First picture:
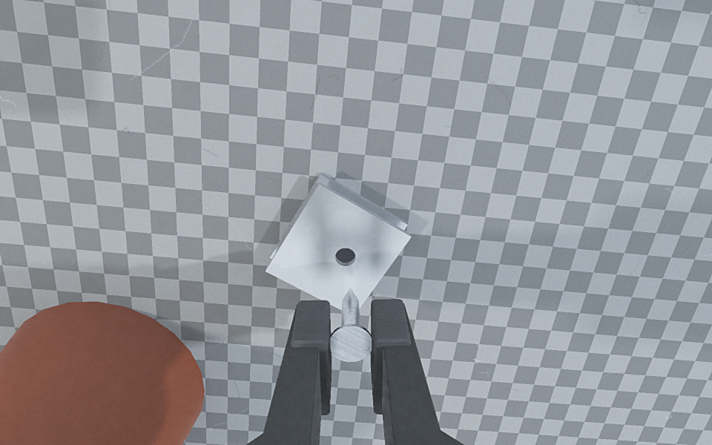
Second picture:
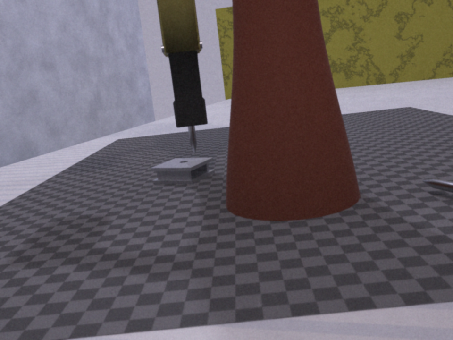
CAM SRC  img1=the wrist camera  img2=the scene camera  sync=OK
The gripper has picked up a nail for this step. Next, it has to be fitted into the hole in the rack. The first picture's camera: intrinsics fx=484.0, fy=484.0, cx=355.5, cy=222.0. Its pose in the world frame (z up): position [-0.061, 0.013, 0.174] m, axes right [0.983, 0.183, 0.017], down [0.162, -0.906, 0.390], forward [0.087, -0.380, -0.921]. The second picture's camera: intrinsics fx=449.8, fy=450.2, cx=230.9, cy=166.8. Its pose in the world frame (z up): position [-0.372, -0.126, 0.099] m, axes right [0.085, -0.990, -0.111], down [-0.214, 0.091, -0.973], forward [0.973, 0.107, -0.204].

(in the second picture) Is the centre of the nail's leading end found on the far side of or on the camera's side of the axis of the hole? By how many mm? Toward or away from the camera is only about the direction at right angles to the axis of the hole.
far side, 1.3 mm

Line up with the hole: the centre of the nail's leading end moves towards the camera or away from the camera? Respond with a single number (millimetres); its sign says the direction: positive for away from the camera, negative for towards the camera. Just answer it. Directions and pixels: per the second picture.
-1.3

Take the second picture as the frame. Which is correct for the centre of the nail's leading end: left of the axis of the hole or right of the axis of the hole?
right

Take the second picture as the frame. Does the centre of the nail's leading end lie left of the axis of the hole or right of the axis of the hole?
right

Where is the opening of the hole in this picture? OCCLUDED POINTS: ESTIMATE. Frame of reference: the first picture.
(345,257)

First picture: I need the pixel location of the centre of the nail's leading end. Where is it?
(350,289)

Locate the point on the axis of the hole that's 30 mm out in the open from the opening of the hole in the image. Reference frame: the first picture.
(345,310)

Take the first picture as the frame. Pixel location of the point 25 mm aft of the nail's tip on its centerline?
(350,337)

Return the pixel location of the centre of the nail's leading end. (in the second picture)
(194,154)

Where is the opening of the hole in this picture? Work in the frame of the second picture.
(183,161)

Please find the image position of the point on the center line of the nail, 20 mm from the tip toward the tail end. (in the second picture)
(191,127)

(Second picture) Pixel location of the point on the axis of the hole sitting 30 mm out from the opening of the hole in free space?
(178,121)

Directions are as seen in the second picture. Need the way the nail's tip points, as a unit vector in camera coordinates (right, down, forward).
[0.11, 0.97, 0.20]

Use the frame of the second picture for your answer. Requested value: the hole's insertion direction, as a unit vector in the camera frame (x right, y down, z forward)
[0.11, 0.97, 0.20]

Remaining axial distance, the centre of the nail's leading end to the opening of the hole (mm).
4.5 mm

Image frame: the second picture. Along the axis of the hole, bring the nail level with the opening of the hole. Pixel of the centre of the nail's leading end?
(195,160)

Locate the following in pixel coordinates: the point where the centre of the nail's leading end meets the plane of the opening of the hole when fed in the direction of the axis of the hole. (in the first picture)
(350,281)
